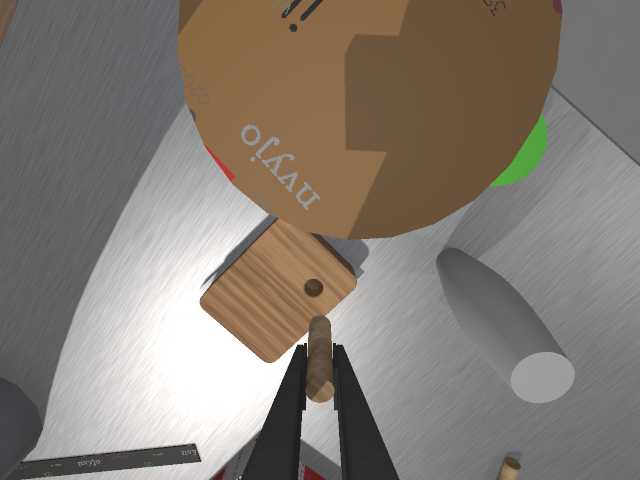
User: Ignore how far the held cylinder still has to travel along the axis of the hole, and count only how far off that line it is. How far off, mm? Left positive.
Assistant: -4 mm
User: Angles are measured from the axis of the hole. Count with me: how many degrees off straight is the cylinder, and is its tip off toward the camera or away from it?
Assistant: 3.8 degrees, toward the camera.
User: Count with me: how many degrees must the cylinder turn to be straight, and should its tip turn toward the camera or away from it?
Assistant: 3.8 degrees, away from the camera.
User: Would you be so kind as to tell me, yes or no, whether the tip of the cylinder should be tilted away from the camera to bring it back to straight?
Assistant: Yes
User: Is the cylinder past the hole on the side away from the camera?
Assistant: Yes
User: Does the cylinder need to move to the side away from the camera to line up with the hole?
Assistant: No
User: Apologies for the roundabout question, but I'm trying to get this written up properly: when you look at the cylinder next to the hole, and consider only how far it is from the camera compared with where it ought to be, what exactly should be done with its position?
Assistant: Move it closer to the camera
